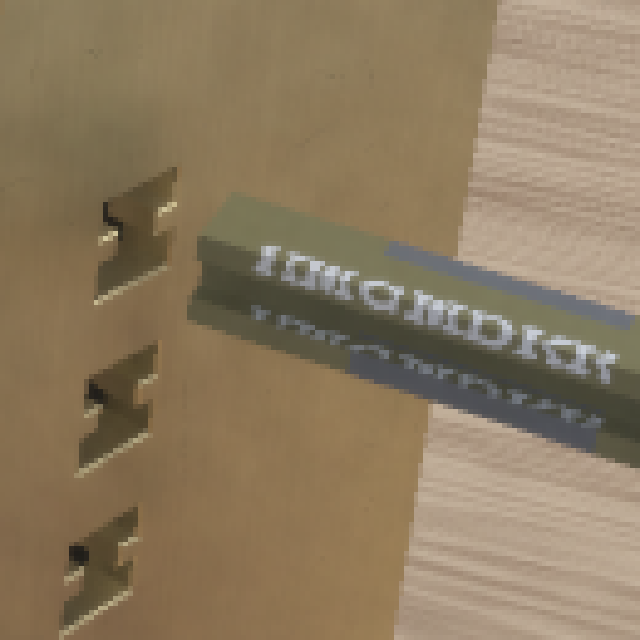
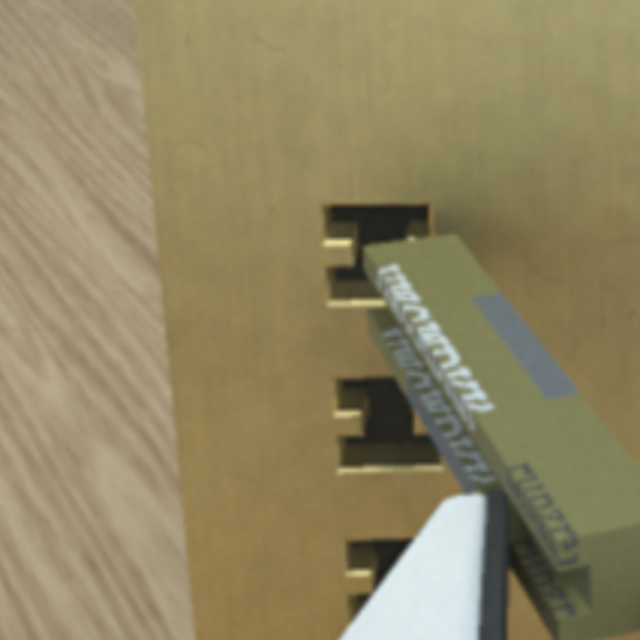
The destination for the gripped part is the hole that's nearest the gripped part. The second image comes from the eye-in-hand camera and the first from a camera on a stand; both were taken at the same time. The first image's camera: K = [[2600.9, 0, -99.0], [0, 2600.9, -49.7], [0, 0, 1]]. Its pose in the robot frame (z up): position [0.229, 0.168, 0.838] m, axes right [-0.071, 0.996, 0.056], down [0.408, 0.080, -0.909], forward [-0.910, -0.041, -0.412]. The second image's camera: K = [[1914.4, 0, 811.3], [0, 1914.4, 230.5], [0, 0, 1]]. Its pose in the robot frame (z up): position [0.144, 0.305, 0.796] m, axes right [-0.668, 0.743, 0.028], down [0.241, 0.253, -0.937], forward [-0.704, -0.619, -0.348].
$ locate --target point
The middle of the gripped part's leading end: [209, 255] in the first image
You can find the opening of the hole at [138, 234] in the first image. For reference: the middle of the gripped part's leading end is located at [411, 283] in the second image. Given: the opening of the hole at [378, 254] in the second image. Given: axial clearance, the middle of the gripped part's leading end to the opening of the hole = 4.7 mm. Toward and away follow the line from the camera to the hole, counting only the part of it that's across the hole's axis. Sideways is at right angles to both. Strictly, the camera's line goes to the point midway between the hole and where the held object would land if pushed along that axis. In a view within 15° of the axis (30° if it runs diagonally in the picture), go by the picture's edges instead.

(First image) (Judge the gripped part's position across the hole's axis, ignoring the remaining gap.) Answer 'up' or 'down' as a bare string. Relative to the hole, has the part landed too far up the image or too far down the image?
up

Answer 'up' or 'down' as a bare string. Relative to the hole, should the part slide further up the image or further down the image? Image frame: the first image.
down

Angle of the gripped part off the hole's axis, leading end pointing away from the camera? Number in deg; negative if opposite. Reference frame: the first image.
-16

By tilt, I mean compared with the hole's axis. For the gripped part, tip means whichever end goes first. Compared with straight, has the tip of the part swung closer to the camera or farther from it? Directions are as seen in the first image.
closer

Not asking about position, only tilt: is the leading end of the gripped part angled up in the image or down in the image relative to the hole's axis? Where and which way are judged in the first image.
down

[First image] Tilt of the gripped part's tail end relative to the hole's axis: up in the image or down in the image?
up

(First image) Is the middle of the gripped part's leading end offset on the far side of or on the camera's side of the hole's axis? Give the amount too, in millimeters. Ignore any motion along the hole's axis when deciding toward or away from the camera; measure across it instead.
far side, 2.9 mm

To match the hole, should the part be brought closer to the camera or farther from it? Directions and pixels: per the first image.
Closer

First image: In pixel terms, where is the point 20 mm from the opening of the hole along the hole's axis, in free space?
[350, 345]

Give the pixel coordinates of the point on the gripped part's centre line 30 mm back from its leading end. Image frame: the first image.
[600, 379]

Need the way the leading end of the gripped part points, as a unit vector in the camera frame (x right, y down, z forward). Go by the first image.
[-0.89, -0.25, 0.38]

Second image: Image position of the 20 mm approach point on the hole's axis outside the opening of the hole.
[354, 351]

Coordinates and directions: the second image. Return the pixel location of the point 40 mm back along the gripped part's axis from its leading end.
[570, 514]

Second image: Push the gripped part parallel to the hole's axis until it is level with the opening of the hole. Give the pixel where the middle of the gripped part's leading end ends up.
[416, 262]

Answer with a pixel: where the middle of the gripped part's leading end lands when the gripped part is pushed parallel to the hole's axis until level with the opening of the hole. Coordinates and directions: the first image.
[162, 230]
